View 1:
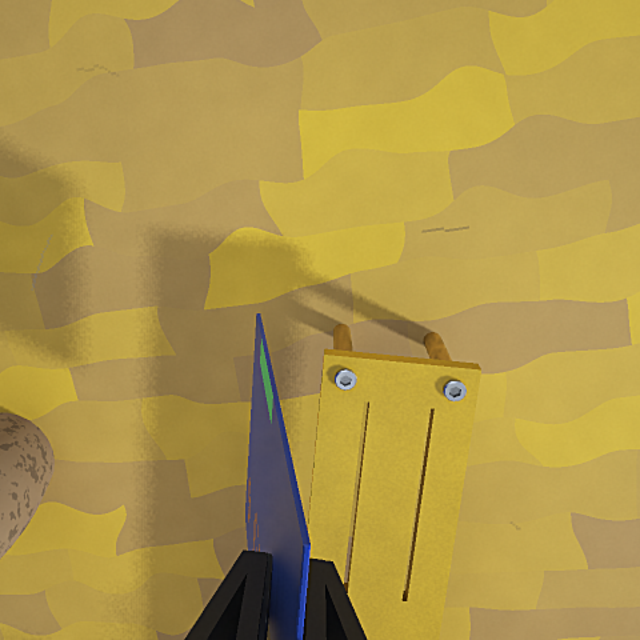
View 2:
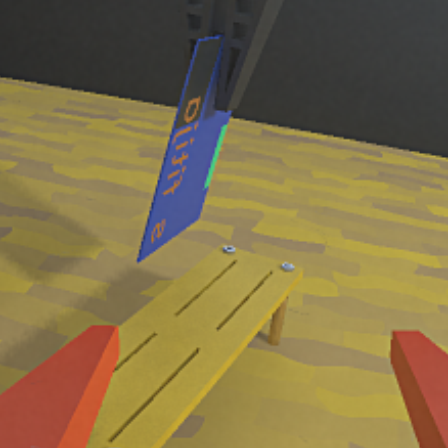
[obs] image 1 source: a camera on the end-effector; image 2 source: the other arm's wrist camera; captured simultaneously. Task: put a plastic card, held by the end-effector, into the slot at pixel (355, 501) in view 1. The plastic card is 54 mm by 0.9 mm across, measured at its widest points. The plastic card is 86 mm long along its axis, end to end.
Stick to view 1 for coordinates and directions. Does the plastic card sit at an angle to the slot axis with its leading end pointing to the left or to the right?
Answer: left

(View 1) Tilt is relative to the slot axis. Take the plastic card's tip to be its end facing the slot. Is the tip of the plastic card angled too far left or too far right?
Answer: Too far left

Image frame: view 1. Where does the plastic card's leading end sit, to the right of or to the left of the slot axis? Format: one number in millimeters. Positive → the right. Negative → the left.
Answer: -26.4

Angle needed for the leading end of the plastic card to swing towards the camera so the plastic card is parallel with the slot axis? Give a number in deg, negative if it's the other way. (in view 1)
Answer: -1

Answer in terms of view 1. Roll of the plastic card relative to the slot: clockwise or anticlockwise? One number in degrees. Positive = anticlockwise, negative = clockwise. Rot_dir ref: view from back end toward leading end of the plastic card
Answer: +1

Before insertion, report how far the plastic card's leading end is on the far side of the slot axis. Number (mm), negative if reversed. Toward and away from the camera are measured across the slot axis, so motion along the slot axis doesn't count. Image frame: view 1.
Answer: -22.1
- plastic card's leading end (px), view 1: (252, 417)
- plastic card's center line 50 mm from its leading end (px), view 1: (268, 547)
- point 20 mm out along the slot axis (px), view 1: (359, 550)
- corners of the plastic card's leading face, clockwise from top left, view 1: (256, 318), (259, 318), (248, 509), (245, 509)
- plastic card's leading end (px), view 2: (169, 239)
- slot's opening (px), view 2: (208, 285)
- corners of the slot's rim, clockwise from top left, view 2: (174, 313), (234, 260), (237, 261), (178, 315)
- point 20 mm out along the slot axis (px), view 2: (215, 235)
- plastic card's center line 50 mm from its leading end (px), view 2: (202, 125)
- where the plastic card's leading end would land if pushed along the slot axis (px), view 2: (169, 246)
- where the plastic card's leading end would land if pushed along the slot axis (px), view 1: (253, 412)

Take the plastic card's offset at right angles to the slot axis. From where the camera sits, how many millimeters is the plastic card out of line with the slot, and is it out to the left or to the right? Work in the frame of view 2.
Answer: 16.9 mm, to the left

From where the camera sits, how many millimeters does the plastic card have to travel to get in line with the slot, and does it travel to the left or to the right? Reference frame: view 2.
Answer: 16.9 mm, to the right
